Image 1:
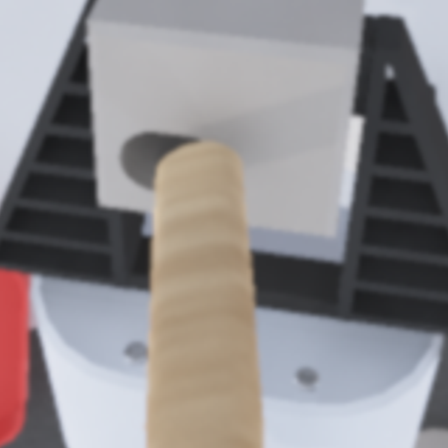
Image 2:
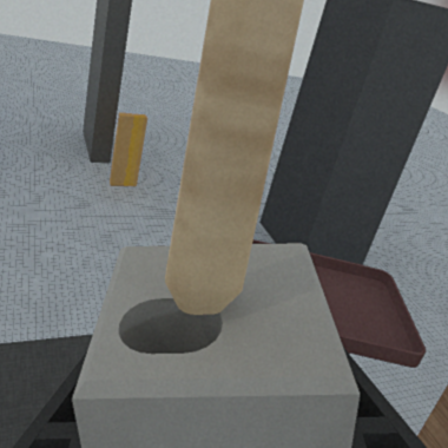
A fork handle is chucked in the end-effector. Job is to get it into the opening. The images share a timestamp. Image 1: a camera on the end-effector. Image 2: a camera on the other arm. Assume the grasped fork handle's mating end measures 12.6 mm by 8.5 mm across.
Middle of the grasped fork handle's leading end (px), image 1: x=199, y=157
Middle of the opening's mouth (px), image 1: x=170, y=164
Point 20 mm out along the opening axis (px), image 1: x=141, y=257
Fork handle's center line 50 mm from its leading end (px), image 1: x=204, y=400
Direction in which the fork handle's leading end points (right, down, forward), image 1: [-0.01, -0.51, 0.86]
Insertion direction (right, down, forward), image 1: [0.18, -0.62, 0.77]
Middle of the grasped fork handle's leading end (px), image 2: x=200, y=305
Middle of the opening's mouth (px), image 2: x=170, y=323
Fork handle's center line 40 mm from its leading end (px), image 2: x=248, y=50
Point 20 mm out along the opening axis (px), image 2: x=163, y=210
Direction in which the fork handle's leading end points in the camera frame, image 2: [-0.17, 0.95, 0.25]
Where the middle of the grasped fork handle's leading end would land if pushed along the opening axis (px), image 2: x=200, y=310
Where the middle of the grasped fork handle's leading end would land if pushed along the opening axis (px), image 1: x=200, y=153
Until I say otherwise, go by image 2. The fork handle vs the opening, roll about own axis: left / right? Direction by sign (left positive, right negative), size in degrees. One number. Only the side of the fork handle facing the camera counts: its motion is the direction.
-16
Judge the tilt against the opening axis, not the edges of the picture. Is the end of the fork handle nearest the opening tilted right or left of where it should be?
left
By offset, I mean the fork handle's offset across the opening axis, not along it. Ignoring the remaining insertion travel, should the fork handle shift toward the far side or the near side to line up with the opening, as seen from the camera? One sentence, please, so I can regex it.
It should shift toward the near side.
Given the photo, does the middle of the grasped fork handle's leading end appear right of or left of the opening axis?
Right
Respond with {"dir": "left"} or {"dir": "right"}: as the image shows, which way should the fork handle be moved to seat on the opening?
{"dir": "left"}
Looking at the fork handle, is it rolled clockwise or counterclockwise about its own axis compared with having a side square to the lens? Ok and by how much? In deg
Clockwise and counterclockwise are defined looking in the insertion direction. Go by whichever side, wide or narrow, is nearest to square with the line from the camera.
Counterclockwise, 22 deg
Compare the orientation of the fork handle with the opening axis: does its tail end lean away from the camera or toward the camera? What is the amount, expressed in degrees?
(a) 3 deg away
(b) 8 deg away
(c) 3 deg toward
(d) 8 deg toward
b
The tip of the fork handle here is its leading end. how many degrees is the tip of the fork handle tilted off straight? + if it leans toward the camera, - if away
+8°
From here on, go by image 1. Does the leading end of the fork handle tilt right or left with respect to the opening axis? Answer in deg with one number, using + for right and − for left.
-9
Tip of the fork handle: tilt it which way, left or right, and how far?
9° to the right
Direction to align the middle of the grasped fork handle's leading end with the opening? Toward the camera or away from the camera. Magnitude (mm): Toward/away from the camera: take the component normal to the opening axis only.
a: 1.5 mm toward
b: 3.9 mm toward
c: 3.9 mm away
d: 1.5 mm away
c
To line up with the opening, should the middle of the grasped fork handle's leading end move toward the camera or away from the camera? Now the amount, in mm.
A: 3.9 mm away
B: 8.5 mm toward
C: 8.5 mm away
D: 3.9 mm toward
A
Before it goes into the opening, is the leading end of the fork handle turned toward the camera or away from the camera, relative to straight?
away
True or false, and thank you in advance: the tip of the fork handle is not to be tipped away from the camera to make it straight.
True
